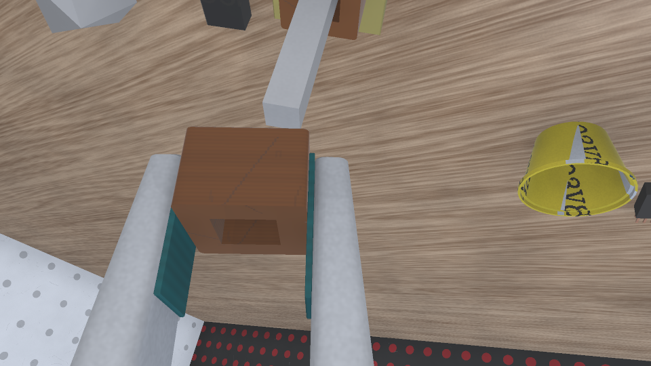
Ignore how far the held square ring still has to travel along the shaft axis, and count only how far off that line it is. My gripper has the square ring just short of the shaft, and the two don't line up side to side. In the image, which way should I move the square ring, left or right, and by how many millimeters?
Right, 2 mm
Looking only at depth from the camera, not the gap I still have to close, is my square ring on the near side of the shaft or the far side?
It's on the near side.
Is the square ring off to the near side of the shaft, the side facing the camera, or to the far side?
near
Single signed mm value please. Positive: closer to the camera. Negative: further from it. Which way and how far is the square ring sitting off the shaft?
2
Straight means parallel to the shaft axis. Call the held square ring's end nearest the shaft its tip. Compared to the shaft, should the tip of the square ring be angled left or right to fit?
Right.
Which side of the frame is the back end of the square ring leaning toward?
Right
